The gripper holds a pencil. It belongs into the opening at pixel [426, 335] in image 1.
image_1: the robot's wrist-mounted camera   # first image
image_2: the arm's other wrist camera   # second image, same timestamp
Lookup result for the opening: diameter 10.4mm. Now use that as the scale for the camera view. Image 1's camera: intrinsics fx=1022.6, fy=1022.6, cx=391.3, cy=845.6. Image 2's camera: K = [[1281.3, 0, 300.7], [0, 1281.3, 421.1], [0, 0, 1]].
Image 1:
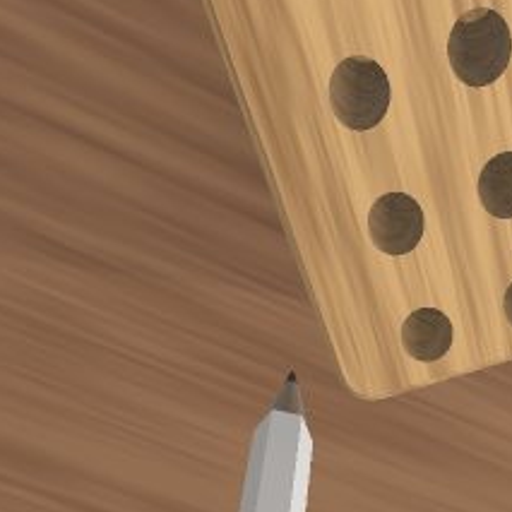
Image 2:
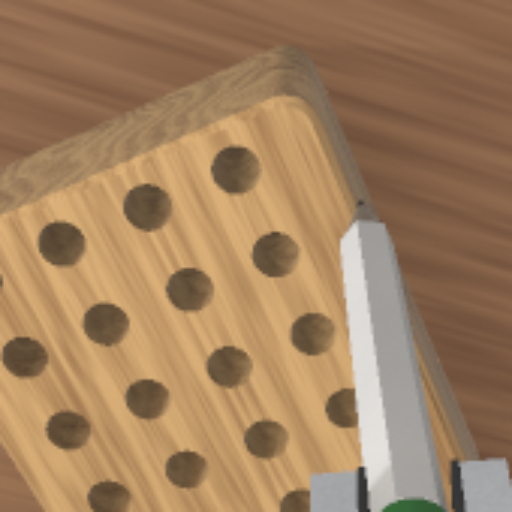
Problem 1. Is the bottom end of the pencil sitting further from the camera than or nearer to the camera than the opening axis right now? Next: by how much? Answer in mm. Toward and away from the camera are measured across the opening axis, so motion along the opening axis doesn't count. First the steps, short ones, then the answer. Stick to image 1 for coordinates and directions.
Image 1: leading end at (292, 374), opening at (426, 335)
Image 2: leading end at (360, 202), opening at (236, 170)
Let g be the gap along the axis, d the offset away from image 1's camera, and s the offset to the right in image 1
s ≈ -24.7 mm
In image 1 it looks 5.0 mm out along the axis: 0.4 g + 0.91 d + 0.13 s = 5.0
In image 2 it looks 3.4 mm out along the axis: 0.31 g - 0.94 d + 0.14 s = 3.4
Solving: g = 21.2 mm, d = -0.3 mm
Answer: Nearer, 0.3 mm
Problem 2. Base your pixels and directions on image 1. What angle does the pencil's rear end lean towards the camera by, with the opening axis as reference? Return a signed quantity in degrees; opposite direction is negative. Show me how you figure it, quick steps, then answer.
Leading end at (292, 374)
30 mm back along its center line: (279, 462)
If it were straight, that would be at (279, 462)
The difference has a component of 0.0 px nearer to the camera
At about 5.74 px/mm, that's 0.0 / 5.74 = 0.0 mm
Its rear end leans asin(0.0 / 30) = 0° that way
Answer: 0
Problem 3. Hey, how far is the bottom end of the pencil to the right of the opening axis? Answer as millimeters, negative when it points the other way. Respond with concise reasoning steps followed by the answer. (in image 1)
Leading end at (292, 374), opening at (426, 335)
Gap along the axis ≈ 21.1 mm
Pushed straight in, it lands at (300, 322)
Its miss has a component of 127.5 px to the left
Scale that way ≈ 5.16 px/mm
Offset = 127.5 / 5.16 = 24.7 mm
Answer: -24.7
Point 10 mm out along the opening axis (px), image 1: (427, 358)
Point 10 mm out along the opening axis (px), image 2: (234, 186)
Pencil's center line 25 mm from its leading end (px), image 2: (367, 250)
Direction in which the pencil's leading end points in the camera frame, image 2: [-0.01, -0.49, 0.87]
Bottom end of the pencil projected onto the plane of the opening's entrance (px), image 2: (355, 168)
